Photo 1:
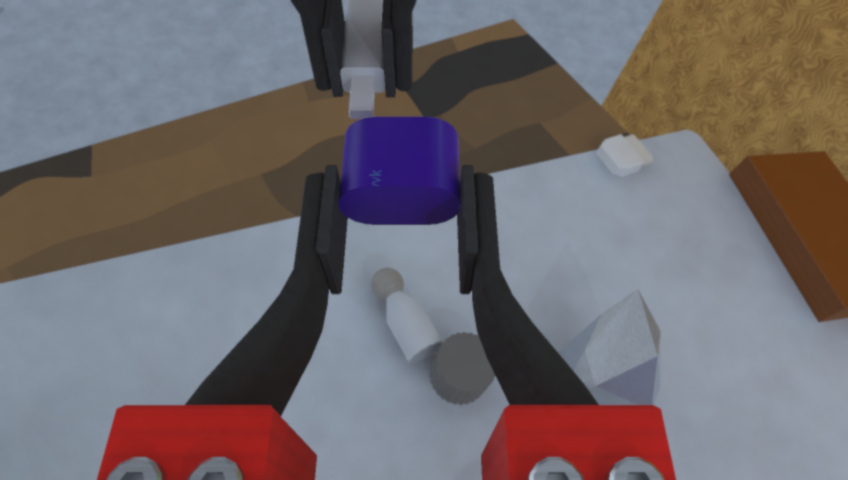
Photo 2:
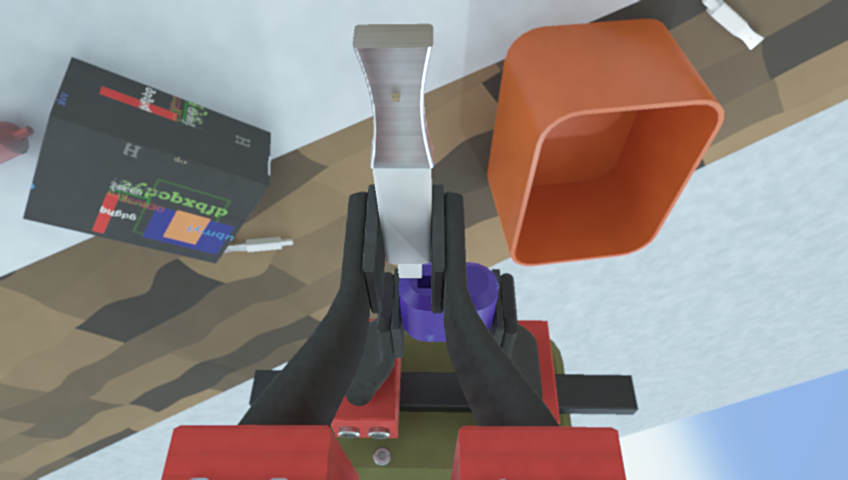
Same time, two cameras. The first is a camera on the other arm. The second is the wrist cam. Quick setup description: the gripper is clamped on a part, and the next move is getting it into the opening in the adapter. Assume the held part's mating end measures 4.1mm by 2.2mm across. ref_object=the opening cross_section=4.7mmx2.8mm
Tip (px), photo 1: [361, 114]
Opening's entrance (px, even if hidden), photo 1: [380, 128]
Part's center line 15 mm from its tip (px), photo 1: [364, 55]
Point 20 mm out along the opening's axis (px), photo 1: [384, 49]
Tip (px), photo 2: [410, 272]
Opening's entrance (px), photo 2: [429, 281]
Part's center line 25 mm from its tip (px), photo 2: [404, 187]
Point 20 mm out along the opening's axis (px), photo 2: [429, 219]
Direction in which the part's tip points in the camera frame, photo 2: [0.02, 0.56, 0.83]
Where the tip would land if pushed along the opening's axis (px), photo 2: [411, 281]
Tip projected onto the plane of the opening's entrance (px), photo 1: [359, 128]
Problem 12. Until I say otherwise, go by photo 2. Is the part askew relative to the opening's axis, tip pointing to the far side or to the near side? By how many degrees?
Far side, 1 degree
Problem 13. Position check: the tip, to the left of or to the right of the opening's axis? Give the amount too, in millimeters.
Left, 3.5 mm
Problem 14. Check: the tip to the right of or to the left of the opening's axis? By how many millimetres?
Left, 3.5 mm
